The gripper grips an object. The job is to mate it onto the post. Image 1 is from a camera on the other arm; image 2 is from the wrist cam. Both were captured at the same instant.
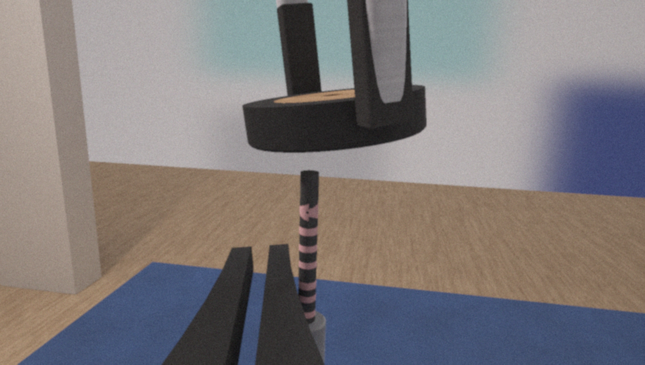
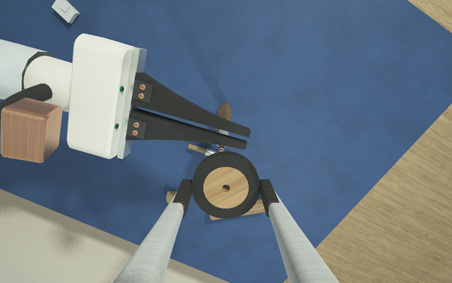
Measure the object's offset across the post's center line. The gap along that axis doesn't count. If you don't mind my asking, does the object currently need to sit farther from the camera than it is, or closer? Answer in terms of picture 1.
closer
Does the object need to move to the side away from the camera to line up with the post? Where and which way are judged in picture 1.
No
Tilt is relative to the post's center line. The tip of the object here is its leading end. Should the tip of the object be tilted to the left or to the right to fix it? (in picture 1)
The tip should be tilted to the left.
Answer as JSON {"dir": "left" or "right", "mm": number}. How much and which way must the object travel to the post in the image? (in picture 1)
{"dir": "left", "mm": 7.5}
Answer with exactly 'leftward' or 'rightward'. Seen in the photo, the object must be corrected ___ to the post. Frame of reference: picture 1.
leftward
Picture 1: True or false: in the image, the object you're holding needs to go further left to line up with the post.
True
